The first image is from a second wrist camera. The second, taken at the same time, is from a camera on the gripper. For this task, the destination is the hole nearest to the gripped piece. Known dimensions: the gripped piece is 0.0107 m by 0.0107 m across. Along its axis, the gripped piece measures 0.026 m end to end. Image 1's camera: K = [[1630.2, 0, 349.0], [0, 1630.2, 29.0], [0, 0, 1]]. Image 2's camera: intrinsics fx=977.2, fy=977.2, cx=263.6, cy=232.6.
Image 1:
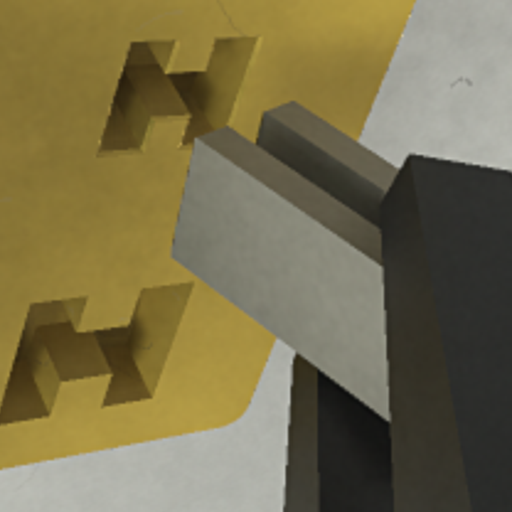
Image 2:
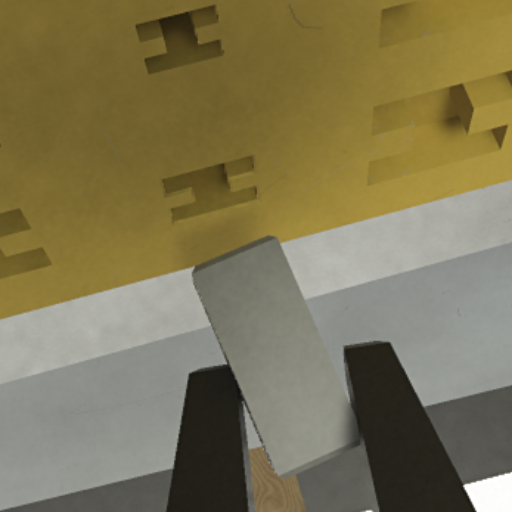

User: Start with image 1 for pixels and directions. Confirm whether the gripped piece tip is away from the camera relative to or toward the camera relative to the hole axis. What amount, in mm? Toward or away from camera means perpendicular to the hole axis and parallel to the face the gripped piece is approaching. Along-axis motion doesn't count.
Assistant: 0 mm
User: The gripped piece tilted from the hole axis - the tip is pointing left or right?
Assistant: Left
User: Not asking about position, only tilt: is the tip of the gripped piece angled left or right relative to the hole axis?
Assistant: Left
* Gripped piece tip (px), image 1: (226, 172)
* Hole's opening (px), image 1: (179, 96)
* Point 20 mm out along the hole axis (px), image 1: (285, 274)
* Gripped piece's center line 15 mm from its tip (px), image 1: (373, 276)
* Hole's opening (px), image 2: (212, 191)
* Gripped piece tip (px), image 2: (230, 255)
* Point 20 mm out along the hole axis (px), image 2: (254, 337)
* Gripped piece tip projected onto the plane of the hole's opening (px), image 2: (212, 191)
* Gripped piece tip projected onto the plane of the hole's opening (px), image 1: (180, 96)
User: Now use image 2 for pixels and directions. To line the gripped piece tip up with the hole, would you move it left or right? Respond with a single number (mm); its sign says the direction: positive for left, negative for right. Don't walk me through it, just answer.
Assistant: 0
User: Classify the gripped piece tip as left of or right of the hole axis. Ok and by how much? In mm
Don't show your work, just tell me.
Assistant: 0 mm
